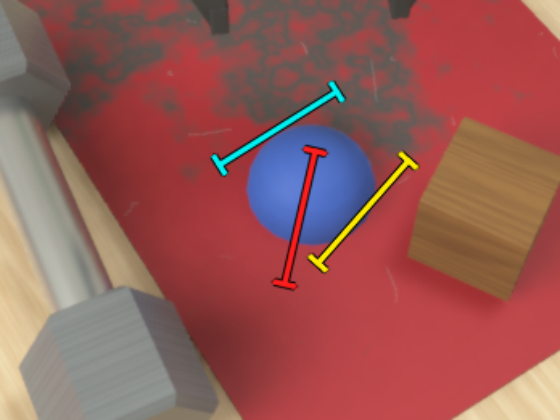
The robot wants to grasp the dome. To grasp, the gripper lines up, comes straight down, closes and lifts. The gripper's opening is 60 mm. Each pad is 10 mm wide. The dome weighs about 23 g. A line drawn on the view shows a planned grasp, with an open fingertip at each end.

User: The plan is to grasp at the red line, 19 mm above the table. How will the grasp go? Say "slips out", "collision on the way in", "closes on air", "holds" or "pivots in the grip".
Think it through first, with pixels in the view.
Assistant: Open fingertips: (284, 284) and (315, 151)
Way in: a finger hits the dome at (317, 142).
Answer: collision on the way in
